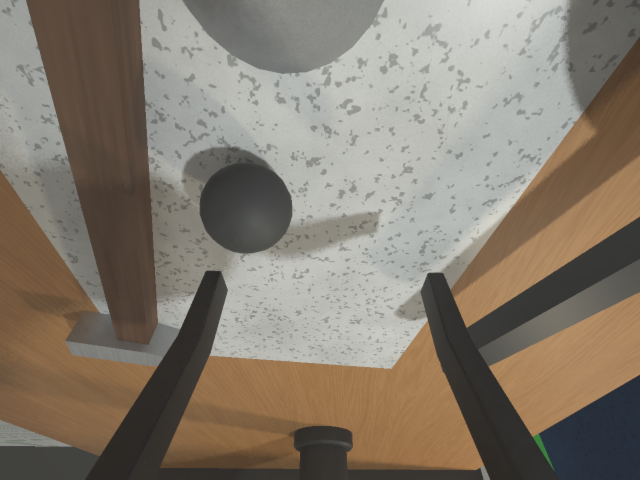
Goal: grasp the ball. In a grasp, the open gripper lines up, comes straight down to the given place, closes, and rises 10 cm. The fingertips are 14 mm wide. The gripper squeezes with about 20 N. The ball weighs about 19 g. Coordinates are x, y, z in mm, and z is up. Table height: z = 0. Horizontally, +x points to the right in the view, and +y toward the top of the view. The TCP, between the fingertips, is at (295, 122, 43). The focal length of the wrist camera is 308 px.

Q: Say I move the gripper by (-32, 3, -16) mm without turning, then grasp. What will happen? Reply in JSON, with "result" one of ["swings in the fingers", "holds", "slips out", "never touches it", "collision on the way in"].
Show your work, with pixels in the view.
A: Open fingertips: (162, 248) and (346, 249)
Their height above the table: 27 mm
Way in: clear.
The fingers overlap it by 9 mm from their tips.
They meet a corner or a slope.
That's too steep for friction to hold.
Answer: {"result": "slips out"}

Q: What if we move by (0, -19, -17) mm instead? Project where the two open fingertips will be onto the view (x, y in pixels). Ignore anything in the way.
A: (240, 277) and (406, 278)

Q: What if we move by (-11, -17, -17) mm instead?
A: (218, 274) and (387, 276)

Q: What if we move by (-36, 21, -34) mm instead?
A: (153, 192) and (338, 193)

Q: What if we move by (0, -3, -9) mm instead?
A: (230, 269) and (417, 271)

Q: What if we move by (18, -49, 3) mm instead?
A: (276, 342) and (437, 344)

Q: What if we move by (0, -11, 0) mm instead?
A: (230, 296) and (417, 298)

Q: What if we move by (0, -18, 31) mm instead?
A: (216, 369) and (430, 372)
